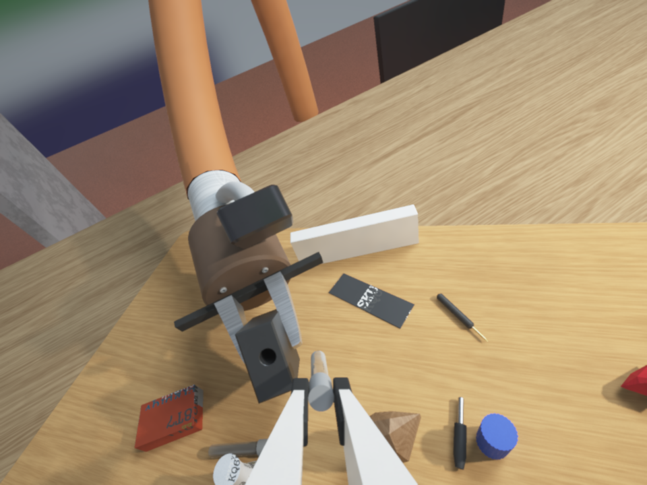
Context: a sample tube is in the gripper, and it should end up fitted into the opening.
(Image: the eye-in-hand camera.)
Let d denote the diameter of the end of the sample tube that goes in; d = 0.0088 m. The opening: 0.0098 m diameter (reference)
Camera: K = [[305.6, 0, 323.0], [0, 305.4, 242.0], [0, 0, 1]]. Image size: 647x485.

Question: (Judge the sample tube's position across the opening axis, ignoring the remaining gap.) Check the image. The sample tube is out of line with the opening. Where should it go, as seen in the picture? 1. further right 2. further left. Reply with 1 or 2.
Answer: 2
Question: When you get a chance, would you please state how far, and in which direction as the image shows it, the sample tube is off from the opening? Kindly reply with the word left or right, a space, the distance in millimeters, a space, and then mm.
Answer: right 29.5 mm
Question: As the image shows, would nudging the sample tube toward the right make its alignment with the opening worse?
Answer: Yes
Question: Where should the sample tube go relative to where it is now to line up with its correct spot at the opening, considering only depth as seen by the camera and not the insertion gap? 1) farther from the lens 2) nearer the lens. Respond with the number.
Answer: 1
